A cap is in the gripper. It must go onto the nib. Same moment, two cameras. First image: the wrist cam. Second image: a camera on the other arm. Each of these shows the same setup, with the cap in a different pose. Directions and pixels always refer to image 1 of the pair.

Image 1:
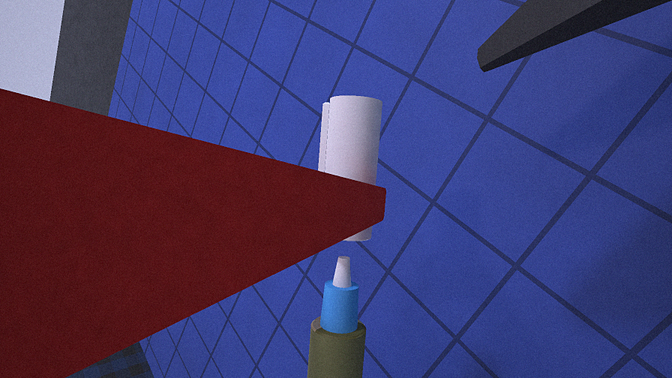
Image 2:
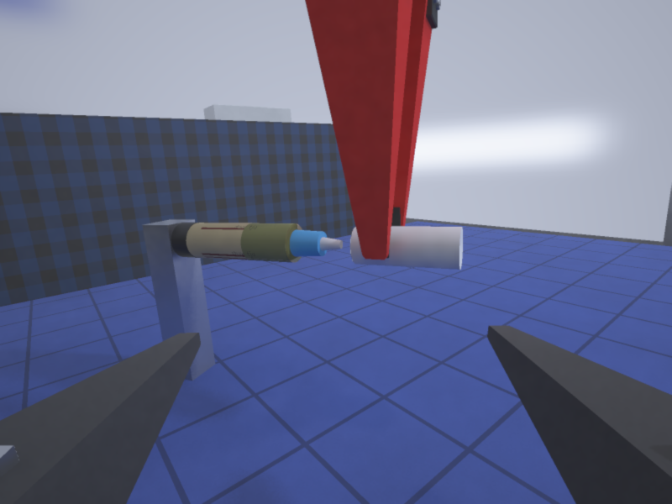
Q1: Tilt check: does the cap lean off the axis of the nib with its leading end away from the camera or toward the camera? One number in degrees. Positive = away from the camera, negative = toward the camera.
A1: 0

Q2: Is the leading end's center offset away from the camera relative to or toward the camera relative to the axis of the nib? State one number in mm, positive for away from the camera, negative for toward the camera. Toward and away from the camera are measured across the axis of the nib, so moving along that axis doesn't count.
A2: 0

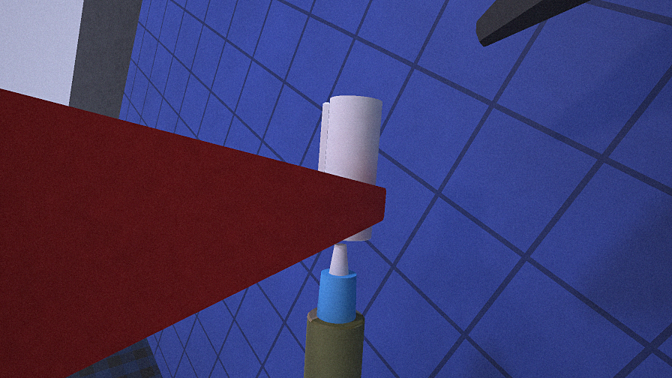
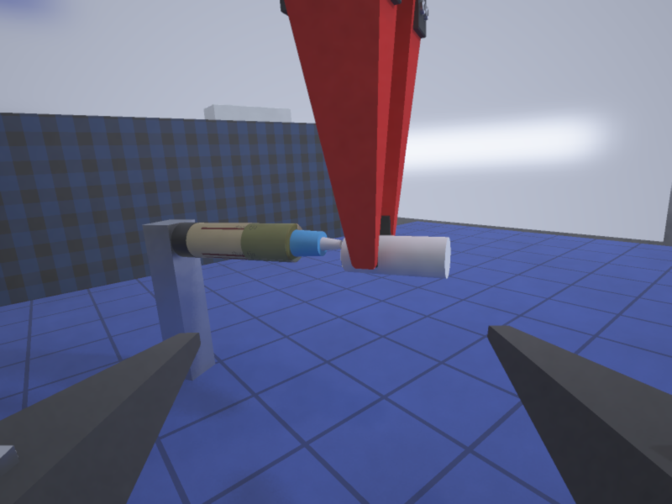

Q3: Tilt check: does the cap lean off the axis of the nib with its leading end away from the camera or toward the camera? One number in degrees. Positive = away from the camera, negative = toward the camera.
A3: 1

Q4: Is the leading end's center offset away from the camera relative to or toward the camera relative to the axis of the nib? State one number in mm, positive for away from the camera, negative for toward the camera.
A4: 5

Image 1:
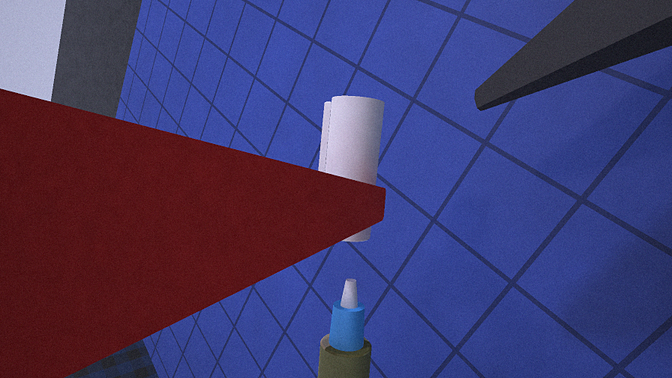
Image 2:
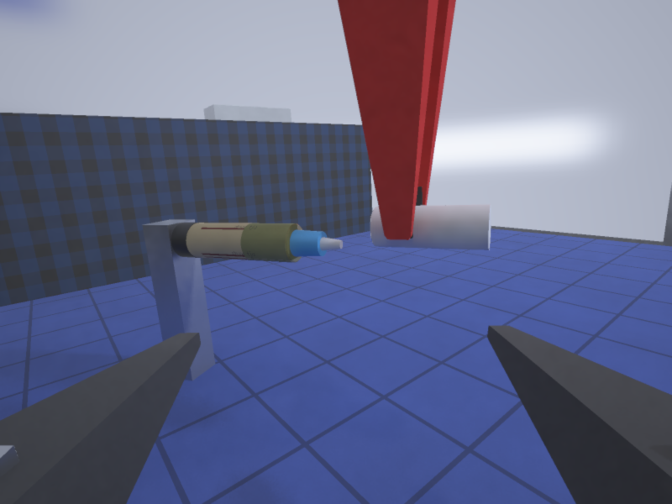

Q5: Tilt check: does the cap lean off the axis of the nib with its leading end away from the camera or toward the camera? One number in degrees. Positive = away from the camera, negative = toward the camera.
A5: 2

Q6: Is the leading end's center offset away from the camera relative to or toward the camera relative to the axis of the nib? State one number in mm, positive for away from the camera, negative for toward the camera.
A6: -9

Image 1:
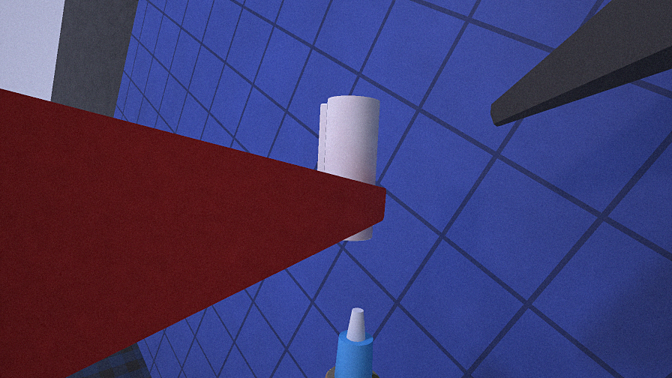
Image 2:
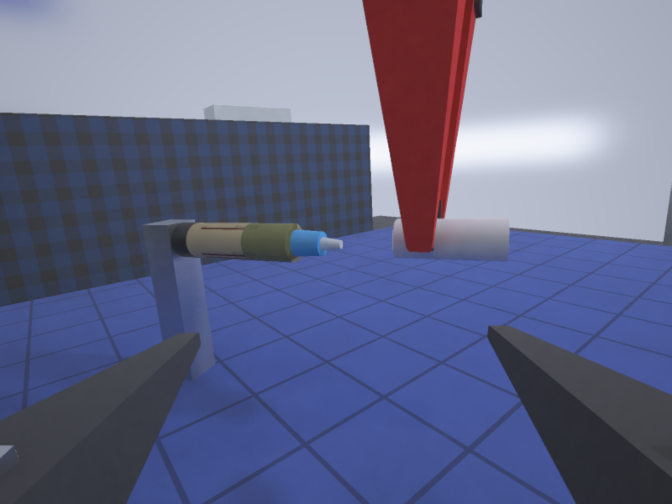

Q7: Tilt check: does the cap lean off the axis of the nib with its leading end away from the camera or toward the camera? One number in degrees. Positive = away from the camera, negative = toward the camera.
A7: 0

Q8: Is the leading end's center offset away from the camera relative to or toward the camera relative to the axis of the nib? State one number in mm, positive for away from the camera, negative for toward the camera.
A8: 1

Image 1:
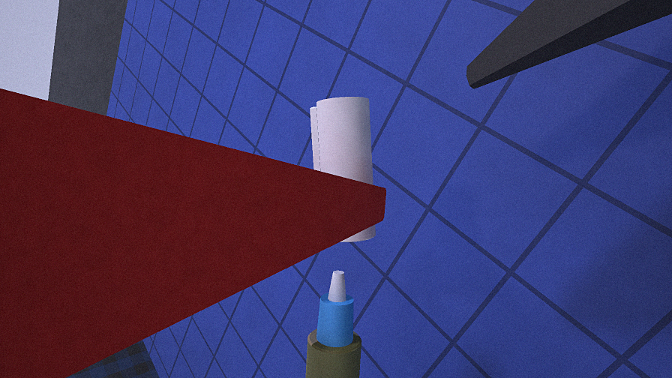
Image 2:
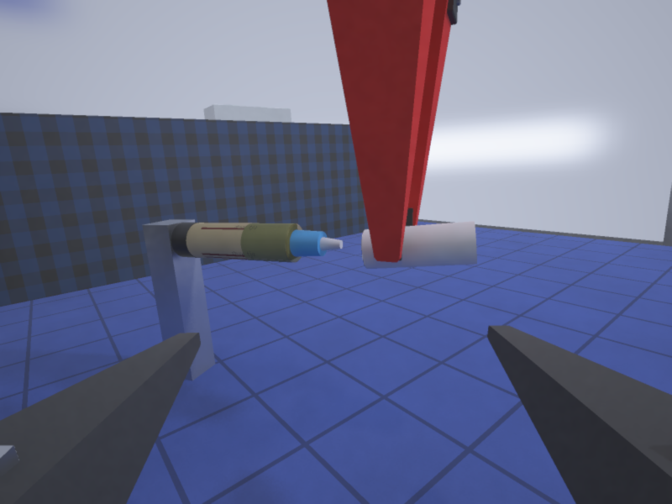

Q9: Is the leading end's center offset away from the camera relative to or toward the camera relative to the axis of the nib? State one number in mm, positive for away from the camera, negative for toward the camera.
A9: -1
